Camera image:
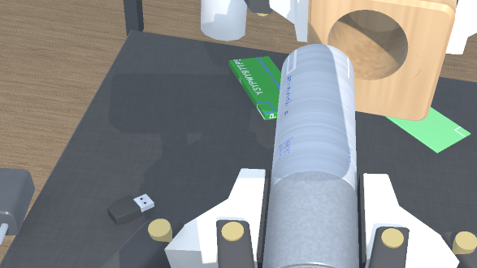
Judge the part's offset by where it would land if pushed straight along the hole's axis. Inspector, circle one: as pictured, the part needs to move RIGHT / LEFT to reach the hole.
Right
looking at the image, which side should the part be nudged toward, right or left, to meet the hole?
right
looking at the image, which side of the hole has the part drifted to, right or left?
left
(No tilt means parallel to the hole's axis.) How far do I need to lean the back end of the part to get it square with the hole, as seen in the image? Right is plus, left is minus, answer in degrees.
-10.8°
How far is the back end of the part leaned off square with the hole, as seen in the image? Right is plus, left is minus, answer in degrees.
10.8°
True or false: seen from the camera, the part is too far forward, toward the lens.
False
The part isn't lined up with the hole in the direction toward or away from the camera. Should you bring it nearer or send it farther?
Nearer
